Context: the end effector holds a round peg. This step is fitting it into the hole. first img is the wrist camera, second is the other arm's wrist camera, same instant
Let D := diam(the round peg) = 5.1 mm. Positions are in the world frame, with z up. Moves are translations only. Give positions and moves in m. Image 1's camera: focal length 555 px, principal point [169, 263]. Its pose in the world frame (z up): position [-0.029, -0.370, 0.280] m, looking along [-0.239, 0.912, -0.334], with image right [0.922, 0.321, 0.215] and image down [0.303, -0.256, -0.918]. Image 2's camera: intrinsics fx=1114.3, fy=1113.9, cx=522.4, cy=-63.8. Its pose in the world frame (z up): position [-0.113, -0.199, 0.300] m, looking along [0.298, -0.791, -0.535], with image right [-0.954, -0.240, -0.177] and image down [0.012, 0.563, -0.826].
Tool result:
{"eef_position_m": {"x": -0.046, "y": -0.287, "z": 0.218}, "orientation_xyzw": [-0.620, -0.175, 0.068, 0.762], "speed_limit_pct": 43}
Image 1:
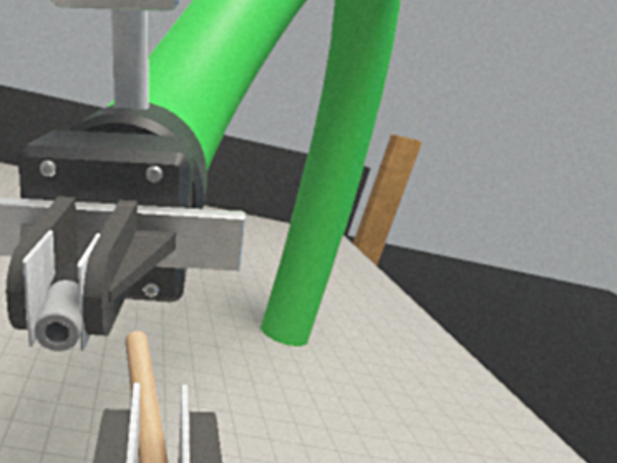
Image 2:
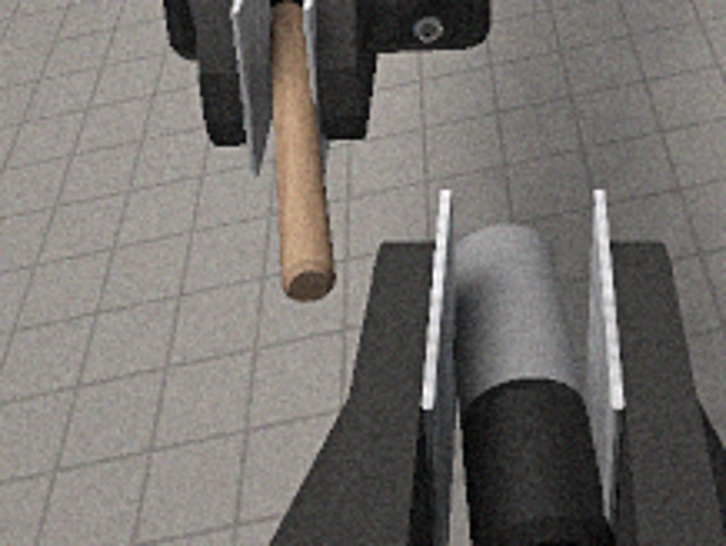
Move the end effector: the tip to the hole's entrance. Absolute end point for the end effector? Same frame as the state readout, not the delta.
{"x": -0.063, "y": -0.293, "z": 0.216}
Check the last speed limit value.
43%
